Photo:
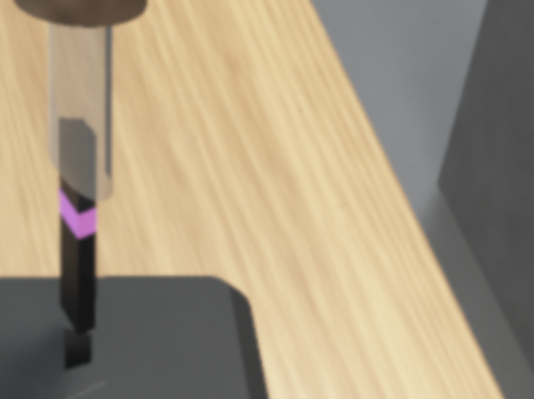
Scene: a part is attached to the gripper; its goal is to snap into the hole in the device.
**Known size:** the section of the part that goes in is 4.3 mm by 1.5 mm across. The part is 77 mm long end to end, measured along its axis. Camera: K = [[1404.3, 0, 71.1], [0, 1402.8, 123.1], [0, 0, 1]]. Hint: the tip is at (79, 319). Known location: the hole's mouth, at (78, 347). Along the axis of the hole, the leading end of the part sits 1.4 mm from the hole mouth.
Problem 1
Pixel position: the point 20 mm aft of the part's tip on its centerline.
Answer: (79, 61)
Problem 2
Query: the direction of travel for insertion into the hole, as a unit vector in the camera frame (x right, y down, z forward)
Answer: [0.00, 0.87, 0.50]
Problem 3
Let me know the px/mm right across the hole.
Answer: 14.0
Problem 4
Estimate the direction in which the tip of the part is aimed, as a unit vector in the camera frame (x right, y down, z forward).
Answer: [0.00, 0.91, 0.41]
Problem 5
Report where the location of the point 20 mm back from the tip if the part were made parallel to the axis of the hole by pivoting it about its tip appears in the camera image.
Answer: (79, 73)
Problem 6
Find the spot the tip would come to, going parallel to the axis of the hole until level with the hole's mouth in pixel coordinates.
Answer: (79, 335)
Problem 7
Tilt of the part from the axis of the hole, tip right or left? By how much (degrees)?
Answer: 0°
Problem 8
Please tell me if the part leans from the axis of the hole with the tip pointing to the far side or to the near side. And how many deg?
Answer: near side, 6°
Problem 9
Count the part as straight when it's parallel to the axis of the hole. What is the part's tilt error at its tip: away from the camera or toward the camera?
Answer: The tip is off by 6° toward the camera.
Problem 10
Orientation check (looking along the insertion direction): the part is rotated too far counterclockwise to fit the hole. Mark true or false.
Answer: True
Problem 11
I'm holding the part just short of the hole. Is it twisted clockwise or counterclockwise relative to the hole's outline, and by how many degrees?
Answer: Counterclockwise, 17 degrees.
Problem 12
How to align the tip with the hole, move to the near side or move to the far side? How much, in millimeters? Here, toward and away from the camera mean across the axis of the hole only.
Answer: near side, 1.4 mm
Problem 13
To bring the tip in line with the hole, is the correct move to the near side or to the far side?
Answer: near side
